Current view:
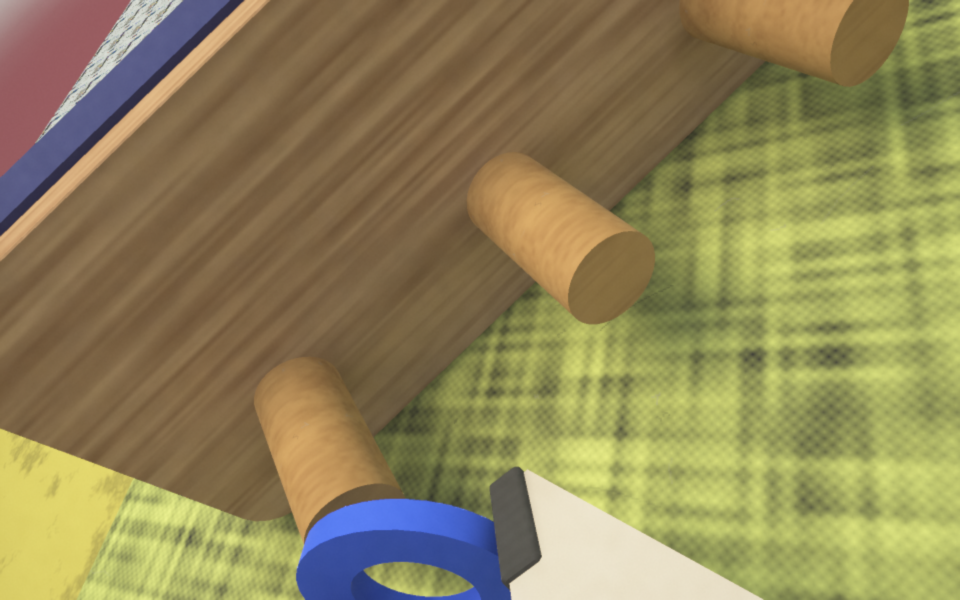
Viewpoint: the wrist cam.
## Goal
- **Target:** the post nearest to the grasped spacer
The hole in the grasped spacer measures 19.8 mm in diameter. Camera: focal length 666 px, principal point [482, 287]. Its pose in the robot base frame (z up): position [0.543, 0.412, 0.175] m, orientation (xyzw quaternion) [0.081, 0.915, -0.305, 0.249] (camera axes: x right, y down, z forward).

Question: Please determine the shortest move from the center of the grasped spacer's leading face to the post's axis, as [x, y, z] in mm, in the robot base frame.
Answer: [7.6, 5.1, -4.6]
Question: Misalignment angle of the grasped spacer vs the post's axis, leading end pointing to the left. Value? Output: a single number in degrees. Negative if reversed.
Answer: -33.2
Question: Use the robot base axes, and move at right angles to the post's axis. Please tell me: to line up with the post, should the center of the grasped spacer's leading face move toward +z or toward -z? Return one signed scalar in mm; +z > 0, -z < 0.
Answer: -4.6
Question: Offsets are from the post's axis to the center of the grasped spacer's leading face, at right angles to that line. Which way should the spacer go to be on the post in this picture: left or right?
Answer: left
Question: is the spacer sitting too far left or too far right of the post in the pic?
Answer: too far right
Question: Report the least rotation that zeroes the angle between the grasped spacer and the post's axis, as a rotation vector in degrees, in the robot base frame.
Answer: [-13, -8, 30]
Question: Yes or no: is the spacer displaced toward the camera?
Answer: Yes
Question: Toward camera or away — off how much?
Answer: 8.0 mm toward the camera.
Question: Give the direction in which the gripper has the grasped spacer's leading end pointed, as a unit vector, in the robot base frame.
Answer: [0.06, -0.97, -0.25]
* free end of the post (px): [357, 524]
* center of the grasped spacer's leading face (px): [420, 565]
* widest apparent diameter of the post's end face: 112 px
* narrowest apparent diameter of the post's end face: 64 px
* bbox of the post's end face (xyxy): [304, 483, 406, 562]
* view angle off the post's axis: 53.9°
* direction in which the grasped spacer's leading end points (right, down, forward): [0.08, -0.63, 0.78]
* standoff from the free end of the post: 18.5 mm
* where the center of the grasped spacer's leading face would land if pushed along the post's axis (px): [378, 481]
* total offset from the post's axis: 10.2 mm
